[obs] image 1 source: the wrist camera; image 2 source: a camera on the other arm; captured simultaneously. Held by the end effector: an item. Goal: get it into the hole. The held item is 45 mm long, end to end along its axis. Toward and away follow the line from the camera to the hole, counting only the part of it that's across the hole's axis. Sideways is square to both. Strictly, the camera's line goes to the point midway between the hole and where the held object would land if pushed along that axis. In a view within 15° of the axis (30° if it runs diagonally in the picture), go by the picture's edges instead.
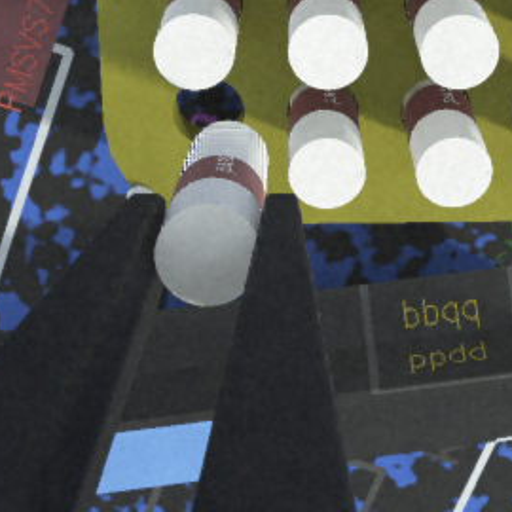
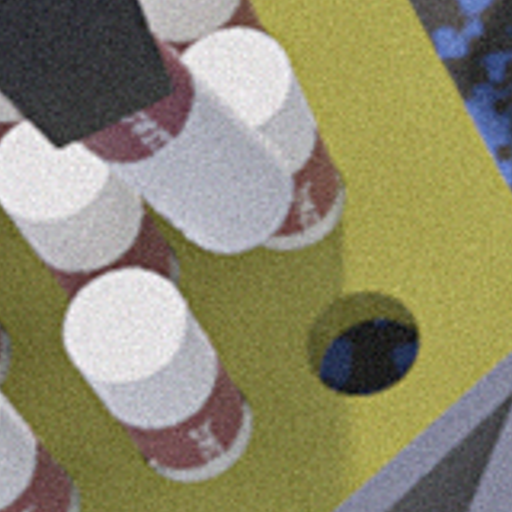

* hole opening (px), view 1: [208, 111]
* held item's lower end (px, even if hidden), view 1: [228, 158]
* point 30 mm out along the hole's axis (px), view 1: [194, 190]
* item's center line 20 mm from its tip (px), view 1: [220, 194]
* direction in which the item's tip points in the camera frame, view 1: [-0.08, -0.15, 0.99]
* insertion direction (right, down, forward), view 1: [-0.07, -0.33, 0.94]
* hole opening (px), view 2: [363, 343]
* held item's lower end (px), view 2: [239, 198]
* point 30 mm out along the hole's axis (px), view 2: [297, 210]
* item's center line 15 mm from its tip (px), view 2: [169, 135]
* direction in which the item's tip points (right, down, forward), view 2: [0.22, 0.27, 0.94]
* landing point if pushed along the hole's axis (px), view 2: [306, 324]
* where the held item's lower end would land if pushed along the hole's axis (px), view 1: [237, 87]

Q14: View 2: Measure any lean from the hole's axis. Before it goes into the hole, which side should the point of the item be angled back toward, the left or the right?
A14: It should be angled back toward the left.

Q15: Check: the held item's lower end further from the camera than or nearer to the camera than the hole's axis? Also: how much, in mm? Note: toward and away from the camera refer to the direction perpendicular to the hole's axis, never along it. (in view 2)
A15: 5 mm further

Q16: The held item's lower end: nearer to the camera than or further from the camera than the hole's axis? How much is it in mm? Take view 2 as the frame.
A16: 5 mm further

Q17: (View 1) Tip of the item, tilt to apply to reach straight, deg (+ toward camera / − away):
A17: 11°

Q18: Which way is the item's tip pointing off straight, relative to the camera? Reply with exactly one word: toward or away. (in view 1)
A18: away

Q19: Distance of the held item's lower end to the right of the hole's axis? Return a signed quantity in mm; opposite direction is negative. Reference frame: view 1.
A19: +4
